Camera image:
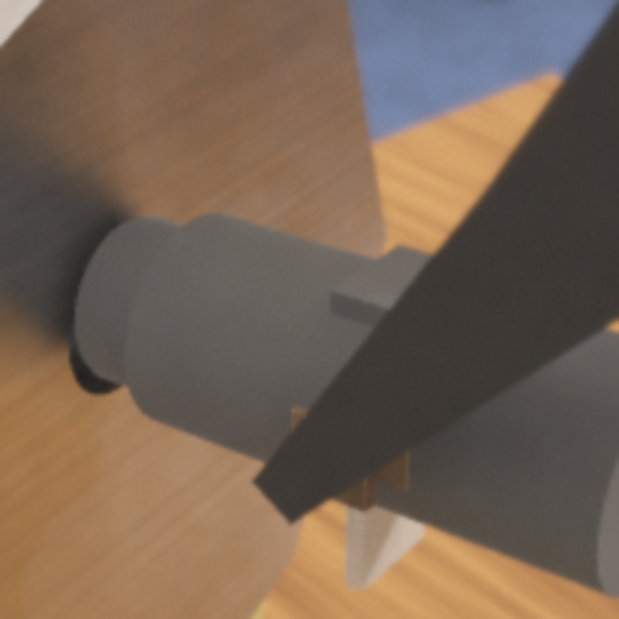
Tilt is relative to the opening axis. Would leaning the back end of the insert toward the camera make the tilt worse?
Yes
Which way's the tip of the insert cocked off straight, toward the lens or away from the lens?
Away
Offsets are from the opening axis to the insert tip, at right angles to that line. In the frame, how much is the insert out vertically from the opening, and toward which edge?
1 mm, toward the top edge
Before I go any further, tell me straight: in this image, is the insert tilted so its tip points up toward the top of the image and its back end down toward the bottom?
No
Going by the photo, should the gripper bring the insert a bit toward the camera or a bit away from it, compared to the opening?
A bit away from the camera, 3 mm.
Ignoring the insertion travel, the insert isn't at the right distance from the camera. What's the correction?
Move it farther from the camera.
